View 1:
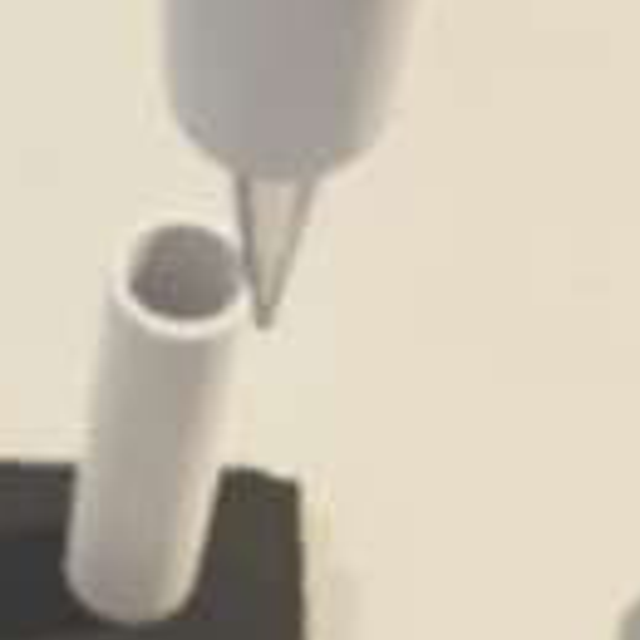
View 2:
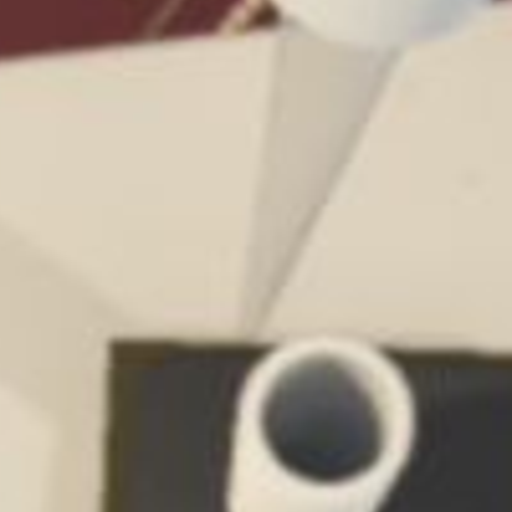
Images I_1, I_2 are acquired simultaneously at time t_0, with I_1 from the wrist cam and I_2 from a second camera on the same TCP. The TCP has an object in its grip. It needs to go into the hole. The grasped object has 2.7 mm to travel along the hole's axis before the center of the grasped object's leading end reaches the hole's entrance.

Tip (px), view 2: [249, 326]
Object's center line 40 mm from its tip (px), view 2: [333, 60]
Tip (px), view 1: [263, 320]
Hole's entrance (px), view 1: [183, 272]
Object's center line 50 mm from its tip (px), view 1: [283, 90]
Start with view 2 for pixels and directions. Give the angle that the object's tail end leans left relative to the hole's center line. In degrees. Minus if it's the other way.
-7
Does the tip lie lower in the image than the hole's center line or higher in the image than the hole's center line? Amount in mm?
Higher, 7.3 mm
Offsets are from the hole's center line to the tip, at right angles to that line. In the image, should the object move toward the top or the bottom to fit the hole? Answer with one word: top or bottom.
bottom
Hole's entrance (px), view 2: [327, 418]
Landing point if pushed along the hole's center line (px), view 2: [248, 333]
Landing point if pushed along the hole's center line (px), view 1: [259, 337]
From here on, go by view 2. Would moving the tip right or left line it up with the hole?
Right
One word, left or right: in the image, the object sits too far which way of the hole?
left
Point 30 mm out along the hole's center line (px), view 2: [349, 353]
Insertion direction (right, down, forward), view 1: [0.00, 0.43, 0.90]
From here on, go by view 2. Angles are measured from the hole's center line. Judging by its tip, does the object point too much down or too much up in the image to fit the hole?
down
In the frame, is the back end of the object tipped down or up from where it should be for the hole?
up
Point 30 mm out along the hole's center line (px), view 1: [223, 51]
